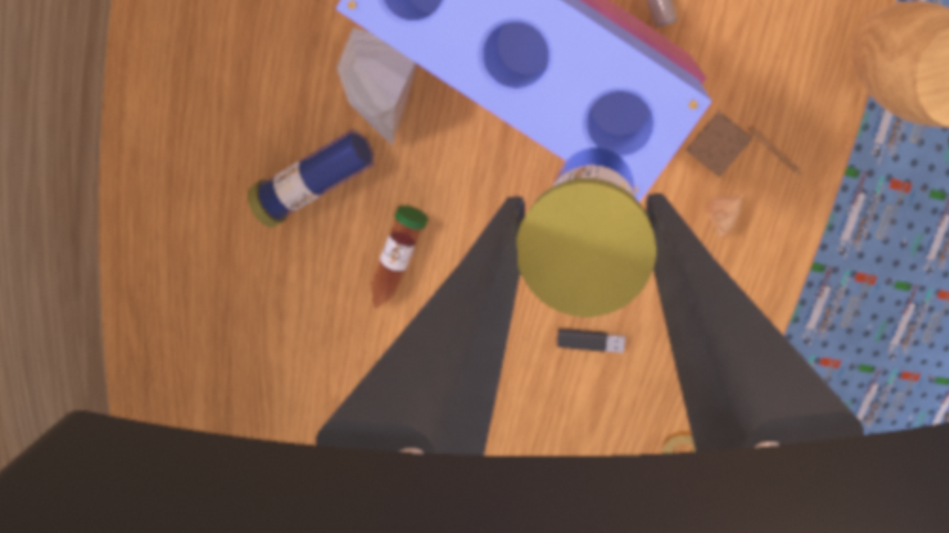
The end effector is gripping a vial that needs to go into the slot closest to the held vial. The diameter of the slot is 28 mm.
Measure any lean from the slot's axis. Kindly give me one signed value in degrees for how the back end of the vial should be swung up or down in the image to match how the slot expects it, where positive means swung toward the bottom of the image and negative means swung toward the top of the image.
+8°
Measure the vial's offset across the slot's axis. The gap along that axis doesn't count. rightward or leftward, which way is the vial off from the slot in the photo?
leftward
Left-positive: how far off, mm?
8.2 mm
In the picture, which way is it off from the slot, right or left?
left
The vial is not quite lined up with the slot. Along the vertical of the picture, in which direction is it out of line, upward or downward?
Downward
